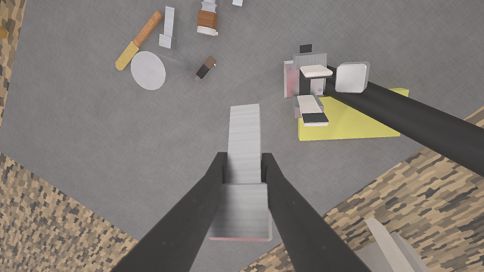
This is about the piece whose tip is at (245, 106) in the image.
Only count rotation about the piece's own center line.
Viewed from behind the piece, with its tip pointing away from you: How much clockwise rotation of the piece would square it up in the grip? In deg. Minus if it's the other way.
11
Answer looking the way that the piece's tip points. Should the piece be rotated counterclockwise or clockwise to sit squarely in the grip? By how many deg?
11° clockwise
